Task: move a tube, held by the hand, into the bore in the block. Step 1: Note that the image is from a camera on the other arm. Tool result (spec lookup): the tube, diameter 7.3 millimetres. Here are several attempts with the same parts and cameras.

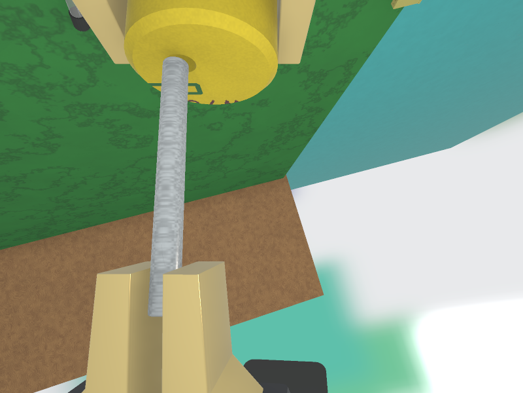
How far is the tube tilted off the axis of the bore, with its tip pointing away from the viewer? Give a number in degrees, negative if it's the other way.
6
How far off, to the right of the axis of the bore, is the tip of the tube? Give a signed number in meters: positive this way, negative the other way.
-0.001
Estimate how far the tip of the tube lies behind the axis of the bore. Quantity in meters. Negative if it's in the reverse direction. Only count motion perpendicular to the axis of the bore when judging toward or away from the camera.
-0.003
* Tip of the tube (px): (175, 65)
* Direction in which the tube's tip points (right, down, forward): [-0.03, -0.97, 0.25]

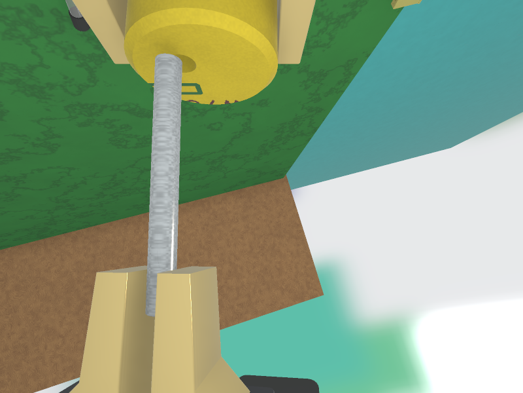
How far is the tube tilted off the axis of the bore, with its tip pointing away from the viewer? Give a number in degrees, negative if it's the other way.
-2
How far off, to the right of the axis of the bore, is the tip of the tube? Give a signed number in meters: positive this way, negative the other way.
-0.003
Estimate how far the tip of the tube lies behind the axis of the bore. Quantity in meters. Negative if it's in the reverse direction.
-0.006
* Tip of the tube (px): (168, 61)
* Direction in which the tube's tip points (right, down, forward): [-0.01, -0.99, 0.11]

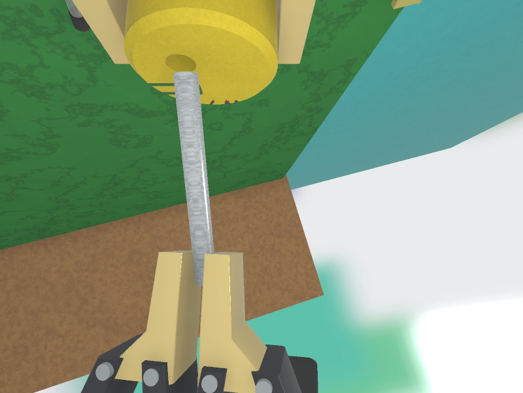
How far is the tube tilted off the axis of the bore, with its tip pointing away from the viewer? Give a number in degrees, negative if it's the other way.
-20
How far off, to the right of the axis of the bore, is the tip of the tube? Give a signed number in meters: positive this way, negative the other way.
0.002
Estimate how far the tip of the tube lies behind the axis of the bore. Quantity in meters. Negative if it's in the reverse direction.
-0.002
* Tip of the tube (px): (185, 74)
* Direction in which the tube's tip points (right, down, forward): [-0.05, -0.98, -0.21]

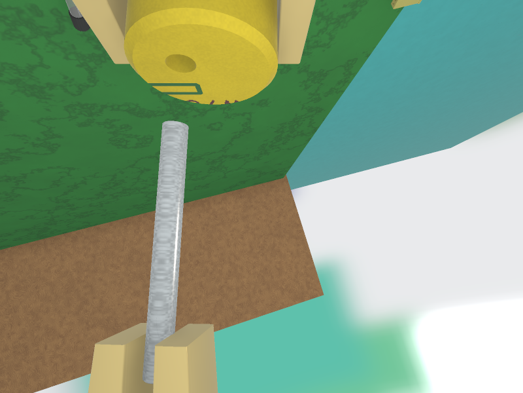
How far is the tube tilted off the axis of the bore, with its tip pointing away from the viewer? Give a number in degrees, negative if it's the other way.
-2
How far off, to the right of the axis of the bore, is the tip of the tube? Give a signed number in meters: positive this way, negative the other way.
-0.001
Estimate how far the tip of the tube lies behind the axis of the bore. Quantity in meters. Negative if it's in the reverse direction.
-0.001
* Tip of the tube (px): (175, 125)
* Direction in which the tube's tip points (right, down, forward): [0.03, -0.99, 0.13]

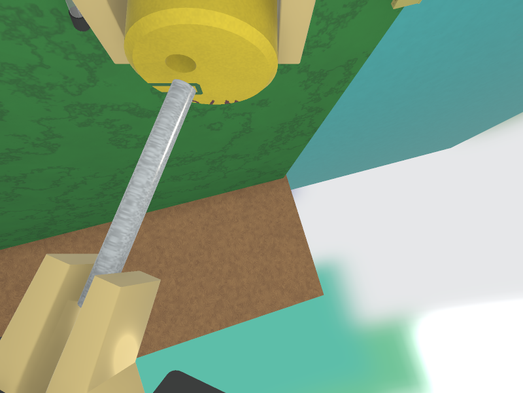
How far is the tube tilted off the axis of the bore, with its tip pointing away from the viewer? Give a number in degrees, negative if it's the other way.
-7
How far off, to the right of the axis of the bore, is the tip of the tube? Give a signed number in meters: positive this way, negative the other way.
0.001
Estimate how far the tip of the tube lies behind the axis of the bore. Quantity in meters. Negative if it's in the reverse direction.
0.000
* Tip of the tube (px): (184, 86)
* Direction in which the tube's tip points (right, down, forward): [0.34, -0.93, 0.14]

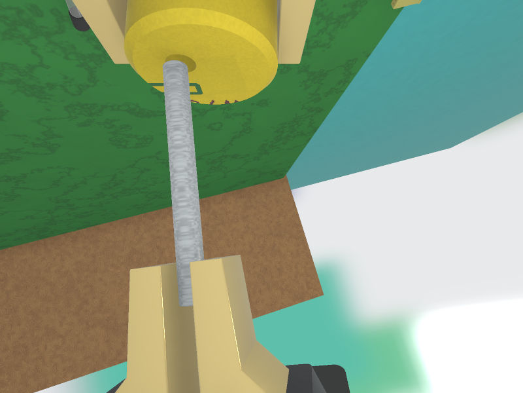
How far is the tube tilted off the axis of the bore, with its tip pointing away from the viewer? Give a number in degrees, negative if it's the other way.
3
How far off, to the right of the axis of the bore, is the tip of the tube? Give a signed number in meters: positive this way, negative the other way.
-0.002
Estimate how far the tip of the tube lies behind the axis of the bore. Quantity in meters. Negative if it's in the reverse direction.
-0.001
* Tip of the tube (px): (175, 68)
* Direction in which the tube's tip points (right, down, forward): [-0.12, -0.98, 0.17]
